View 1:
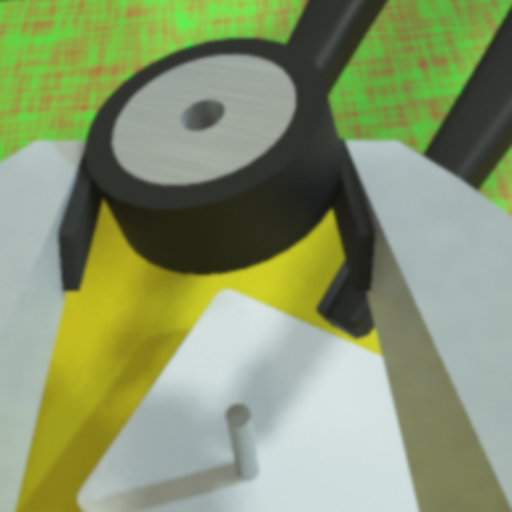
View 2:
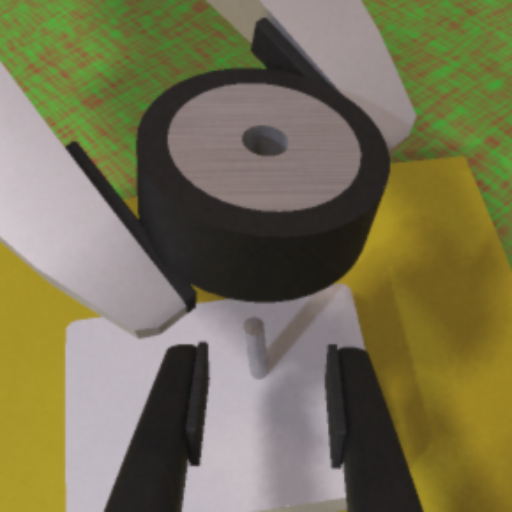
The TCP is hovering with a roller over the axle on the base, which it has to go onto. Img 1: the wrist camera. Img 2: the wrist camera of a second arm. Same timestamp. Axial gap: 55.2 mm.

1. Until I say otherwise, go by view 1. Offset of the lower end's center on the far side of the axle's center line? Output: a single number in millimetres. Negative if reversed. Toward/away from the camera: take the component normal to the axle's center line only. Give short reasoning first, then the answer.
View 1: lower end at [229, 185], axle at [238, 415]
View 2: lower end at [253, 211], axle at [253, 326]
Let g be the gap along the axis, d the offset away from view 1's camera, and s the offset to the right in view 1
s ≈ 5.1 mm
In view 1 it looks 34.5 mm out along the axis: 0.47 g + 0.88 d - 0.03 s = 34.5
In view 2 it looks 18.3 mm out along the axis: 0.5 g - 0.67 d - 0.55 s = 18.3
Solving: g = 55.4 mm, d = 9.8 mm
=> 9.8
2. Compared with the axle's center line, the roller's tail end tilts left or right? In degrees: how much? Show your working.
Lower end at [229, 185]
10 mm back along its center line: [212, 140]
If it were straight, that would be at [223, 141]
The difference has a component of 10.9 px left
At about 6.6 px/mm, that's 10.9 / 6.6 = 1.7 mm
Its tail end leans asin(1.7 / 10) = 10° that way, so its lower end points right
=> 10° left
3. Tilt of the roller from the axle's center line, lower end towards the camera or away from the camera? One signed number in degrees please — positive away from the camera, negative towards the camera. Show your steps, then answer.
If it were straight, the roller would be seen about 42° from end-on
It's seen about 47° from end-on
Its tail end leans 47 - 42 = 5° away from the camera, so its lower end points towards the camera
=> -5
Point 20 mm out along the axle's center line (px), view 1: [228, 361]
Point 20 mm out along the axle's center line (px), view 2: [247, 279]
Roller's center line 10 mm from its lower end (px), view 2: [261, 166]
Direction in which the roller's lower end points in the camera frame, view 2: [-0.12, 0.58, 0.80]
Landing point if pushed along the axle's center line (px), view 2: [269, 365]
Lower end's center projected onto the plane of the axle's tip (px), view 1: [255, 365]
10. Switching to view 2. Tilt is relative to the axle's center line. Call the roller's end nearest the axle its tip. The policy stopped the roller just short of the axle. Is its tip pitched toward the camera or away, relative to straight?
Its tip is pitched toward the camera.
